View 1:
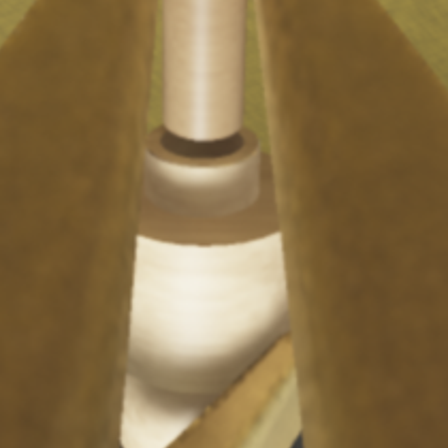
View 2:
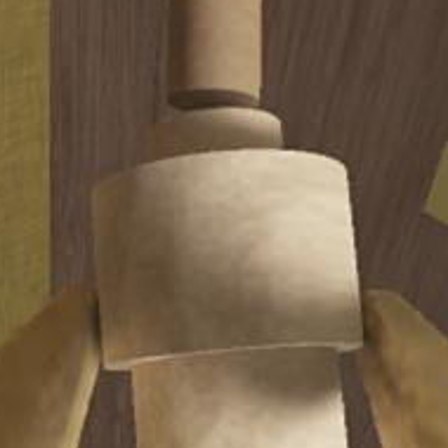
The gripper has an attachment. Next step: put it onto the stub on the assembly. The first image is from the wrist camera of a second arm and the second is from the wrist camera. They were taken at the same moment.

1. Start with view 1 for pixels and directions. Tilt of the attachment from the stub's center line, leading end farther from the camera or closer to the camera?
farther

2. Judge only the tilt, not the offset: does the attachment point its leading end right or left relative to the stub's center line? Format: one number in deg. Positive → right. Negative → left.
0

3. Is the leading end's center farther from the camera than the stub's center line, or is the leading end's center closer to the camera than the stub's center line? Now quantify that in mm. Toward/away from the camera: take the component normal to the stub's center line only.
closer, 0.2 mm
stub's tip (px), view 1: x=203, y=118
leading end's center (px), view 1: x=202, y=140
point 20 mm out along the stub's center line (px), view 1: x=201, y=225
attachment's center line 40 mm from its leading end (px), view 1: x=200, y=362
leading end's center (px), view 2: x=213, y=129
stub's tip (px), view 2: x=213, y=102
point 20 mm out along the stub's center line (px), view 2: x=210, y=244
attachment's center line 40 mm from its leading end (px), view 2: x=238, y=418
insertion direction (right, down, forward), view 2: [0.02, -1.00, 0.06]
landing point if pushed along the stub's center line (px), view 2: x=213, y=101
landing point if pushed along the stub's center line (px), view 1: x=202, y=118

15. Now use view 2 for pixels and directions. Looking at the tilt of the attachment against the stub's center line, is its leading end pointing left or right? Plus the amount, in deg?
left, 6 deg

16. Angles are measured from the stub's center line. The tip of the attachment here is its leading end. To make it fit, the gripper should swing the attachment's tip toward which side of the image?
Right

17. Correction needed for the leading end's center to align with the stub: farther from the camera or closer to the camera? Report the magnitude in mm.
farther, 0.2 mm
